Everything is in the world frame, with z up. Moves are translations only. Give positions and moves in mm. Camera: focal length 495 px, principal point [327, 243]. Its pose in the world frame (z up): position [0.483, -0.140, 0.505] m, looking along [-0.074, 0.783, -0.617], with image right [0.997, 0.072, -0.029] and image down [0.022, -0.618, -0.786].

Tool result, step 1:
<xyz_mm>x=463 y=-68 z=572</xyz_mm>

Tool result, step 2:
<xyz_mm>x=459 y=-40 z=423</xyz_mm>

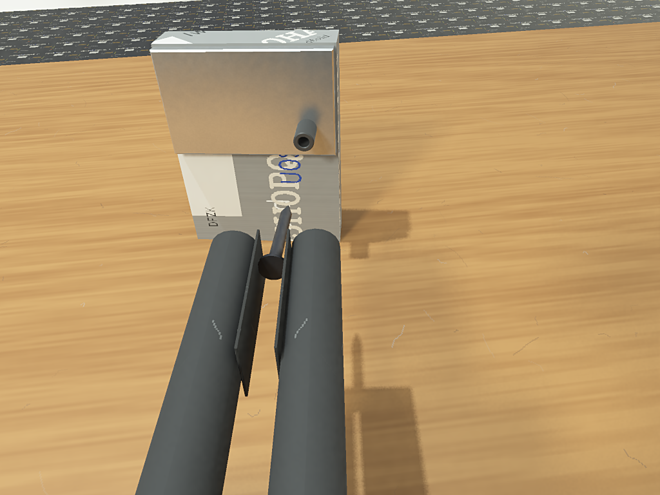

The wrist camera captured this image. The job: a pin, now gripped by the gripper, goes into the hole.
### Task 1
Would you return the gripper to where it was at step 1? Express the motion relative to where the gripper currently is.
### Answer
x=4 y=-28 z=149
